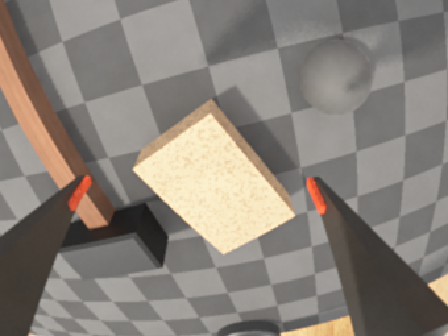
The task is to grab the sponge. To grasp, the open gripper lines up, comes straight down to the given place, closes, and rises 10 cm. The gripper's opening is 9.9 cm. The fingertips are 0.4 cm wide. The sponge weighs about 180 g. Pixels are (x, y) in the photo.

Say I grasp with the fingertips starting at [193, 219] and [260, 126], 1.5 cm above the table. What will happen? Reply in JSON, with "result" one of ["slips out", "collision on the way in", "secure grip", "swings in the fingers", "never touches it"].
{"result": "secure grip"}
